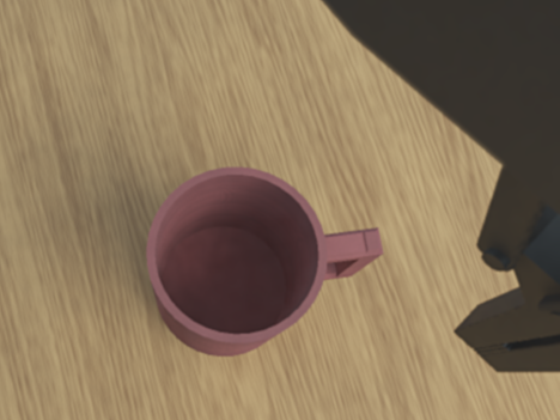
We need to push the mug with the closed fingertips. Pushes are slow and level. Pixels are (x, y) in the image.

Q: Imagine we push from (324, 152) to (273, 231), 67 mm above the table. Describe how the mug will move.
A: It slides along with almost no turn.
